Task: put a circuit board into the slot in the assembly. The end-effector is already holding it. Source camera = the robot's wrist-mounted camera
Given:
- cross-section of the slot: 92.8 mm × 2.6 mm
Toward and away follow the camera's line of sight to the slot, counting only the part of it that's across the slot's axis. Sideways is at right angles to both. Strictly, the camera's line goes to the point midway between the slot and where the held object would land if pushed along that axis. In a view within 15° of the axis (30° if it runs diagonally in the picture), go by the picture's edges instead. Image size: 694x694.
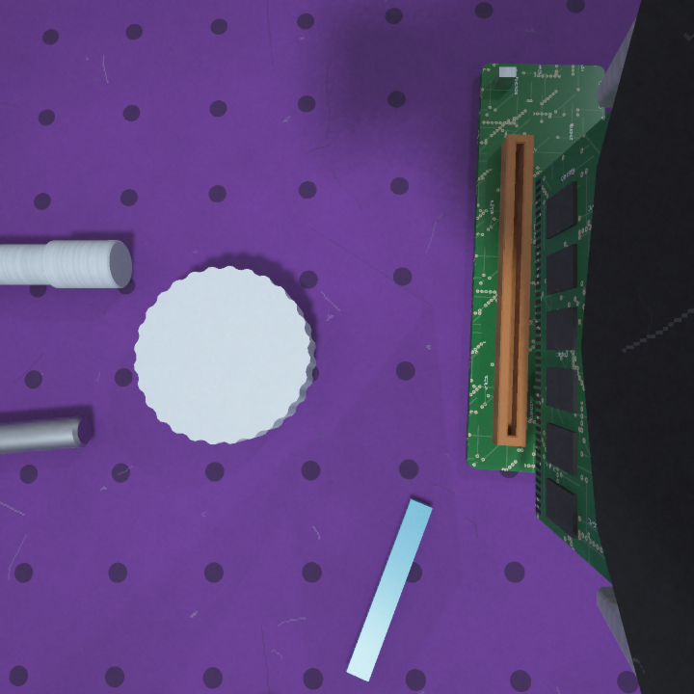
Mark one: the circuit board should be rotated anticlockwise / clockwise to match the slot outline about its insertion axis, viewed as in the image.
clockwise
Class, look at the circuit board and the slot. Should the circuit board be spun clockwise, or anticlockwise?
clockwise
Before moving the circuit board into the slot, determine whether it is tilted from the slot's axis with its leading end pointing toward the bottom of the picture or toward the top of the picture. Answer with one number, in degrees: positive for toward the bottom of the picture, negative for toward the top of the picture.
-7
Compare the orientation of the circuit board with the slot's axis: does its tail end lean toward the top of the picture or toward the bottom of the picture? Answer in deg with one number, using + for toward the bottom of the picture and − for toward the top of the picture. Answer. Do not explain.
7
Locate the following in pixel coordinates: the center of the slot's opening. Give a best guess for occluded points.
[516, 284]
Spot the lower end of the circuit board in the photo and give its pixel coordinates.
[538, 347]
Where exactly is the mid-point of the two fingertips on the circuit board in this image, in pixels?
[615, 347]
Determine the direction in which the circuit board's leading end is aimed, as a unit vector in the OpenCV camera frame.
[0.00, 0.00, 1.00]
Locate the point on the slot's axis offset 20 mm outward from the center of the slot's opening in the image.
[537, 267]
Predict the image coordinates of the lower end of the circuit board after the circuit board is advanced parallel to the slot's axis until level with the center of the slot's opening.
[520, 352]
